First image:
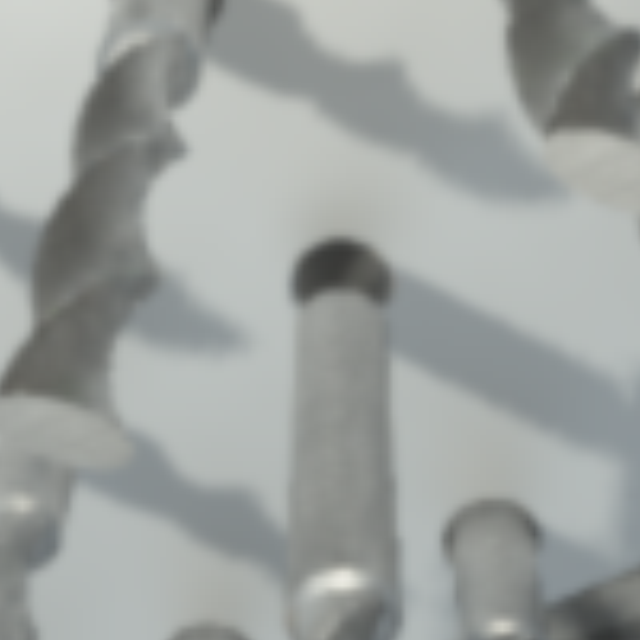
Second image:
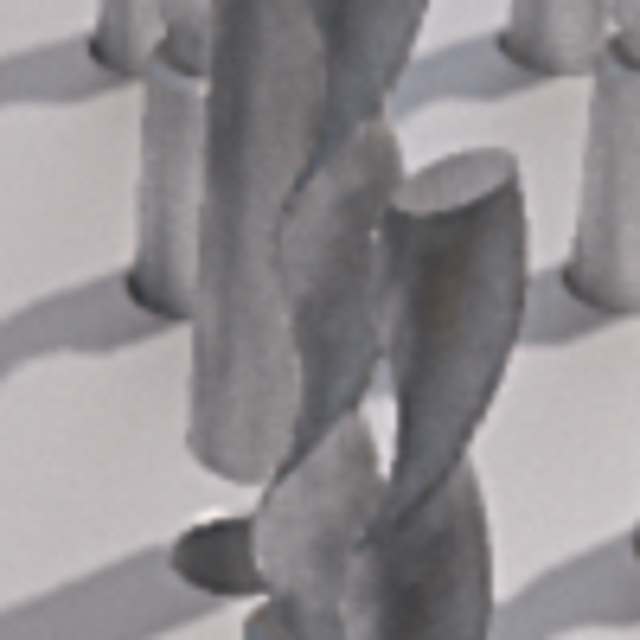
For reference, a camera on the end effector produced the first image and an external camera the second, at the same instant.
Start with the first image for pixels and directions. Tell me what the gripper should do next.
It's lined up and straight, so guide it straight in.
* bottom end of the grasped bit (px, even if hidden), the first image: (341, 326)
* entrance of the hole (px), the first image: (340, 285)
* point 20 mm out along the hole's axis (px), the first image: (341, 383)
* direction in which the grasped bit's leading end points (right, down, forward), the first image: [-0.02, -0.44, 0.90]
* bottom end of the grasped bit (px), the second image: (247, 453)
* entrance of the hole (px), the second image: (237, 552)
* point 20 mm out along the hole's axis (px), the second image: (252, 332)
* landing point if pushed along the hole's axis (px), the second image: (240, 553)
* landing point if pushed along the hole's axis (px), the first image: (340, 283)
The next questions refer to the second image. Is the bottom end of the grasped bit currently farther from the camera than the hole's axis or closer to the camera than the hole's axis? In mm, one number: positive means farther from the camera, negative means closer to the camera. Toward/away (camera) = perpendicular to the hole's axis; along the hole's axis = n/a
-0.1
